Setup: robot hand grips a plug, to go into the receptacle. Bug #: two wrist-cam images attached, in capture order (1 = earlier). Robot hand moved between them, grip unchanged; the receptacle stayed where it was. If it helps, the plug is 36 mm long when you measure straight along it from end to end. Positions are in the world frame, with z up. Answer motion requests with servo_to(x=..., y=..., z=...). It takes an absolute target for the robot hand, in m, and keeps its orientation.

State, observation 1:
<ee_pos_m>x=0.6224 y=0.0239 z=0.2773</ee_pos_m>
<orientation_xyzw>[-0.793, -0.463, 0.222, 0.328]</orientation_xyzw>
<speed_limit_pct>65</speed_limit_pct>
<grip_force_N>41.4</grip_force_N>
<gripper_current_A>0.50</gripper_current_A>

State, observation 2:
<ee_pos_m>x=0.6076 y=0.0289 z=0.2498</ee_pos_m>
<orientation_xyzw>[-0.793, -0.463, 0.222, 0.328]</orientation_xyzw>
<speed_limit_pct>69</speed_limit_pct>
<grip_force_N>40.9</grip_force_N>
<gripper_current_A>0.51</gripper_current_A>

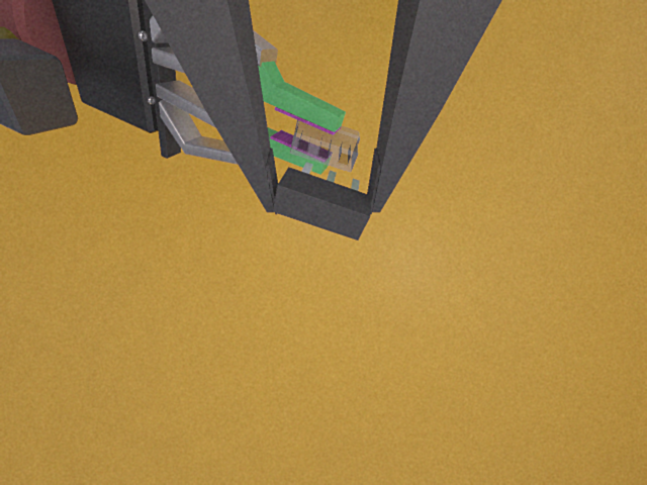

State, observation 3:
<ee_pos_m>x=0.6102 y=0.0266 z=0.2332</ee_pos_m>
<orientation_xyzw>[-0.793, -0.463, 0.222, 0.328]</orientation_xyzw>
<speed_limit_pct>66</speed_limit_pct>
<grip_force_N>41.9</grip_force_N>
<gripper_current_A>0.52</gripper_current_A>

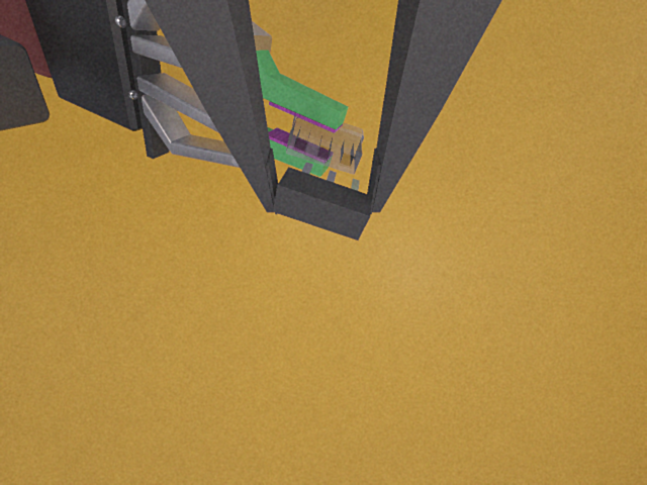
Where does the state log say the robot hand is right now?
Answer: x=0.6102 y=0.0266 z=0.2332
